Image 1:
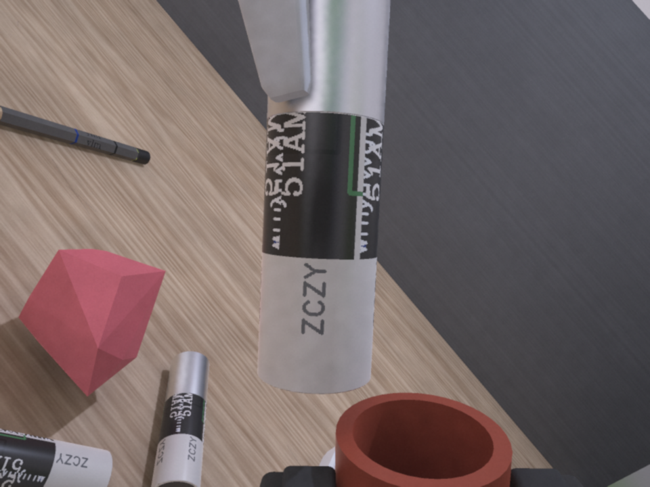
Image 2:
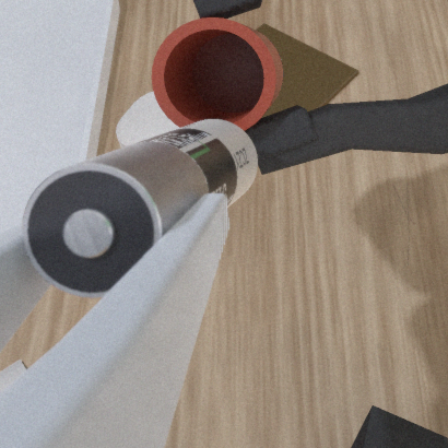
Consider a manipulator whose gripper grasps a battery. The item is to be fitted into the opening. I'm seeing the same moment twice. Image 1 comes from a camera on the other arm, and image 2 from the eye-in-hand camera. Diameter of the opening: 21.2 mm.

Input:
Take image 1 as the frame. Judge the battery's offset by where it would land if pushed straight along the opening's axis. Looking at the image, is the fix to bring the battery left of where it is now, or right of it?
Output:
The fix is to bring it right.
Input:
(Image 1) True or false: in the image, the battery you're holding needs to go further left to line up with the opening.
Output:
False
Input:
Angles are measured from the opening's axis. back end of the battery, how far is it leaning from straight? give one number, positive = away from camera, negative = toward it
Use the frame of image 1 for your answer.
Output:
+7.3°
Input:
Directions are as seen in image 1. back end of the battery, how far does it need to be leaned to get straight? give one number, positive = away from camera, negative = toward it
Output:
-7.3°
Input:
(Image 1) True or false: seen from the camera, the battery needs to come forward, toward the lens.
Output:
True
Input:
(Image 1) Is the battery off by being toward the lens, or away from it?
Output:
Away from the lens, 3.8 mm.
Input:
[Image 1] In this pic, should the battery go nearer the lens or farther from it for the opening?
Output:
Nearer
